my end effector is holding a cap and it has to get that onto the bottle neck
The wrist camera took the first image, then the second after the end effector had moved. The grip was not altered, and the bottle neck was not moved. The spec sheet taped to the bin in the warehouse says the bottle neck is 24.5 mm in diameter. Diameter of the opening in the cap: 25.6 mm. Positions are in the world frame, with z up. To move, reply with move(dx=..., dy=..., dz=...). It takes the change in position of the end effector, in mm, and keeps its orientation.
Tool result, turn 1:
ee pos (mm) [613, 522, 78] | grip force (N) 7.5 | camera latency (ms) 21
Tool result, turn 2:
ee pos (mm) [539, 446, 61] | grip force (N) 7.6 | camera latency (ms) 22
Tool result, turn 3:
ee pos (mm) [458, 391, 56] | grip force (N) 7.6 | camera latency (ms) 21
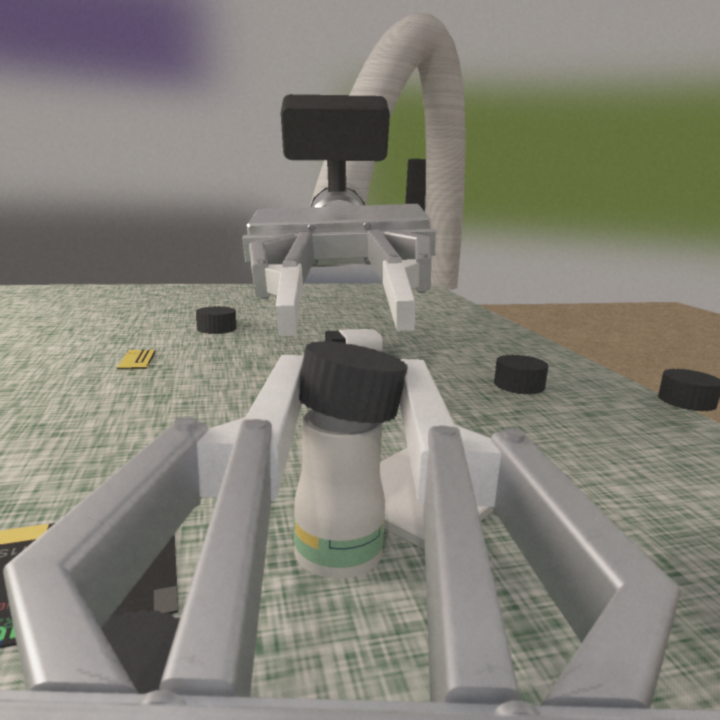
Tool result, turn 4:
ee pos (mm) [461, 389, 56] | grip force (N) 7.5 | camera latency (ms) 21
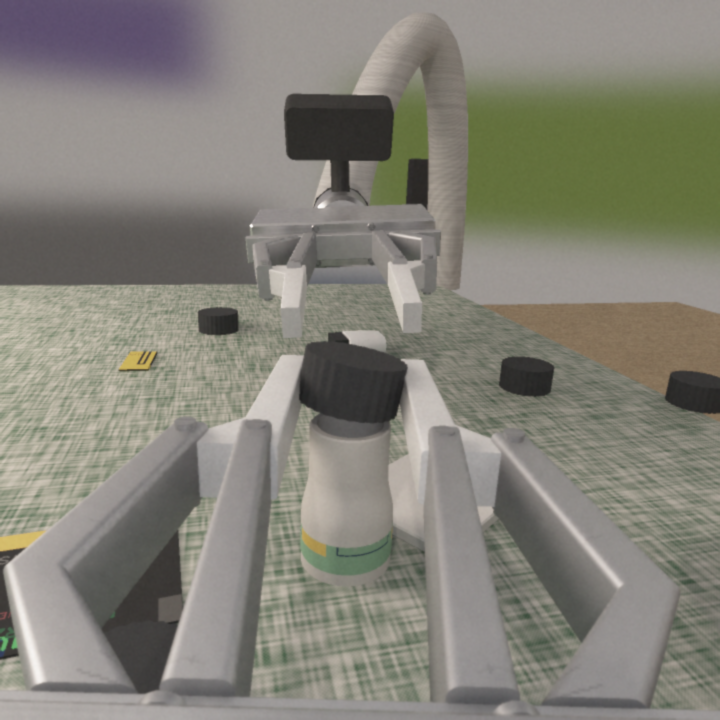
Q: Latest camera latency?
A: 21 ms
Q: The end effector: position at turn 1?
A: [613, 522, 78]
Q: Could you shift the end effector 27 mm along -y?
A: move(dx=0, dy=-27, dz=0)
